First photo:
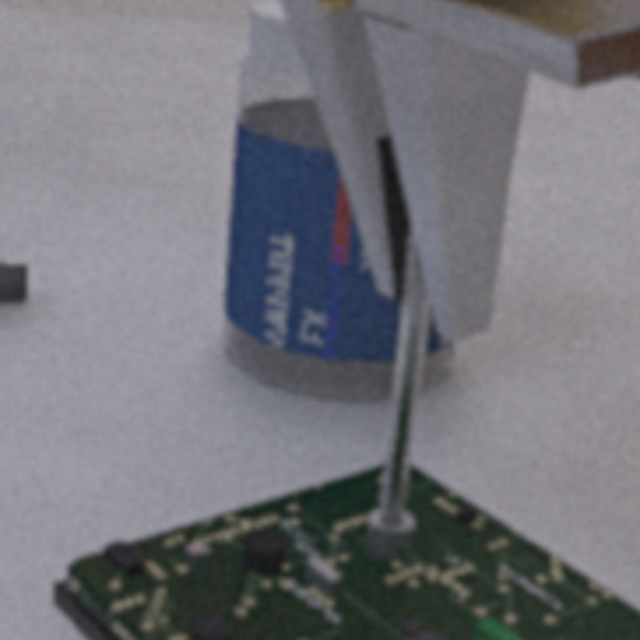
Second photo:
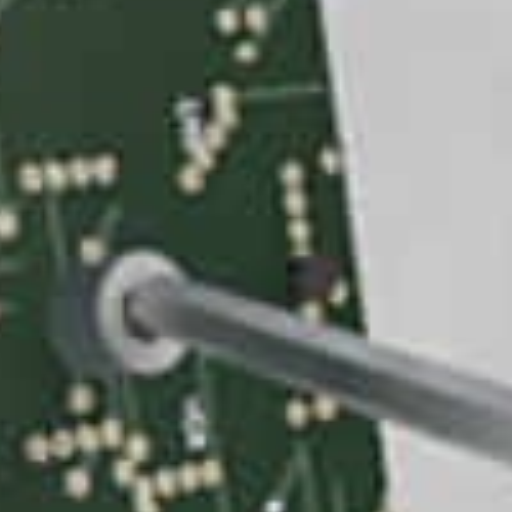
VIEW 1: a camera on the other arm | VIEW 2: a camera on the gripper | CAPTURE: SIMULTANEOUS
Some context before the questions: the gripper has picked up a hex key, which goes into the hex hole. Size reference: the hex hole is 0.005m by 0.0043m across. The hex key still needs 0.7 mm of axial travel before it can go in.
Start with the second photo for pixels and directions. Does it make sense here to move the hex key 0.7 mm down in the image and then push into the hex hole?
No. Swing the hex key's rear end 12.3 deg up in the image and 12.4 deg farther from the camera, pivoting on its tip. Twist it 10.9 deg counterclockwise, as seen from its rear end. Then make that move, and push it straight in.
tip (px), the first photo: (390, 514)
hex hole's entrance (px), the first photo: (391, 519)
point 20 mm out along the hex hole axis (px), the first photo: (405, 424)
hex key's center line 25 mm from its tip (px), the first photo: (403, 417)
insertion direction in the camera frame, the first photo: [-0.08, 0.87, 0.49]
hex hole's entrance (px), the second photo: (147, 312)
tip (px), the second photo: (153, 301)
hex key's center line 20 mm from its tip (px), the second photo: (299, 352)
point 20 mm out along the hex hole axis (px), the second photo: (341, 290)
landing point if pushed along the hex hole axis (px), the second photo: (147, 302)
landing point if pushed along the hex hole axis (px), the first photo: (390, 517)
